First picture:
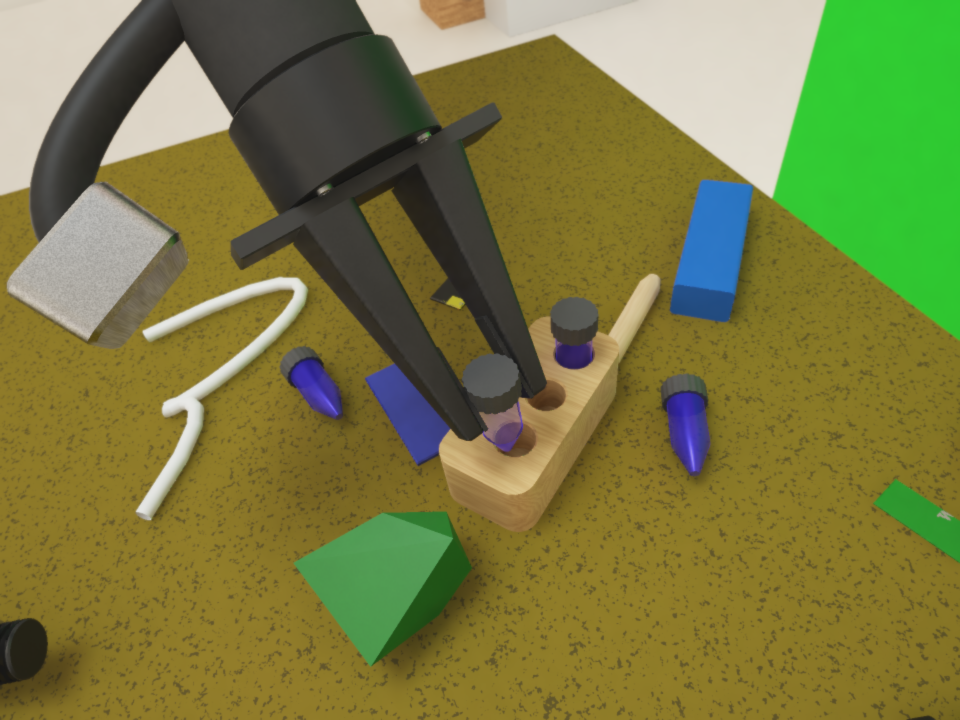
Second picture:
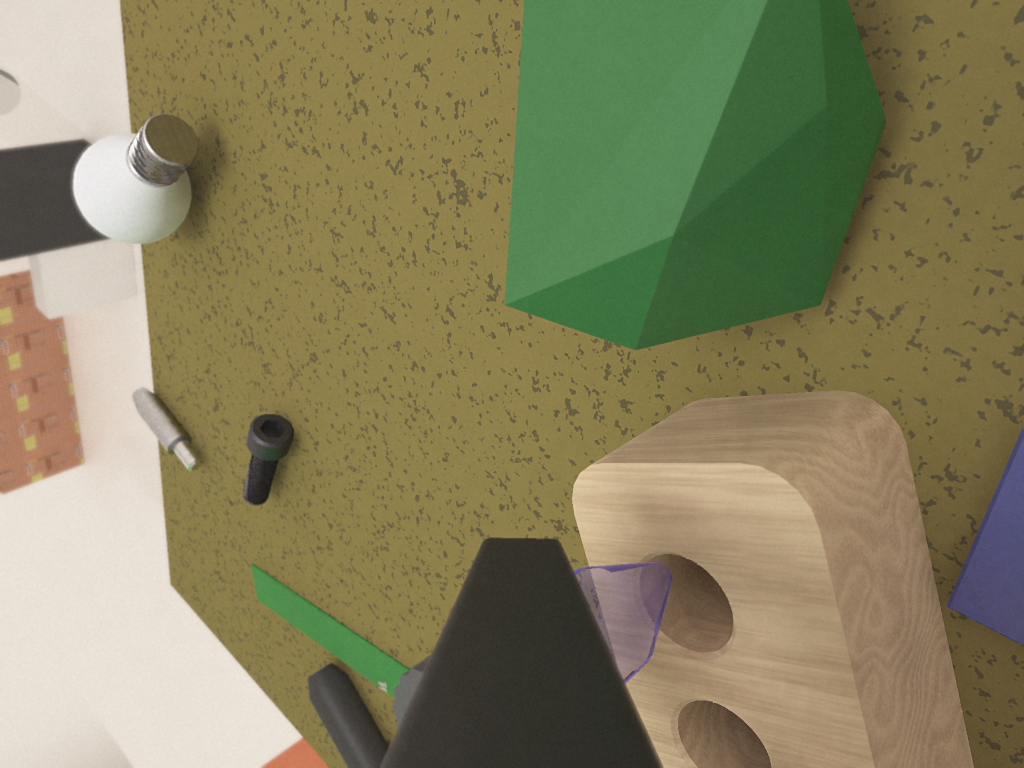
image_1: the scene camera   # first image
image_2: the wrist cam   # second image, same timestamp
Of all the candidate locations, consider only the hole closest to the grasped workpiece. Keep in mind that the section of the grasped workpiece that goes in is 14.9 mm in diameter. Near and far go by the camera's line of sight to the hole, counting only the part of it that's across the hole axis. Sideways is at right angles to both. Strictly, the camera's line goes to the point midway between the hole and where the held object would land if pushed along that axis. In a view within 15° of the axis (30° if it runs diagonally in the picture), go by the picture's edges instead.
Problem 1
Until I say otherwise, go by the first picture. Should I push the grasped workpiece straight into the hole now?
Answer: Not yet. Tilt the grasped workpiece's tail end 3.0° to the right, pivoting on its tip. Shift the grasped workpiece 3.5 mm to the right and 5.2 mm further from the camera. Then guide it straight in.
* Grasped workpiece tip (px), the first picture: (506, 447)
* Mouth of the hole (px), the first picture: (515, 438)
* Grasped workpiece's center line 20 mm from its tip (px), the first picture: (499, 415)
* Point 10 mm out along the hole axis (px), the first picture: (513, 422)
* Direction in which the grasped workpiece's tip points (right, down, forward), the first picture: [0.16, 0.65, 0.74]
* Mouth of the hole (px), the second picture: (681, 606)
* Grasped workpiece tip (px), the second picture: (660, 573)
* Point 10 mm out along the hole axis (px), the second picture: (641, 642)
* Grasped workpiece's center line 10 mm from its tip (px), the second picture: (621, 606)
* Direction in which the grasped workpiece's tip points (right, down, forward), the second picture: [0.65, -0.29, 0.70]
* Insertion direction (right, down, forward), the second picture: [0.67, -0.32, 0.67]
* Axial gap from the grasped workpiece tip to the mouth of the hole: 2.2 mm
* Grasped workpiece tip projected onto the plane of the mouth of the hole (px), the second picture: (669, 566)
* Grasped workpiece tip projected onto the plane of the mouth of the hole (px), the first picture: (507, 450)
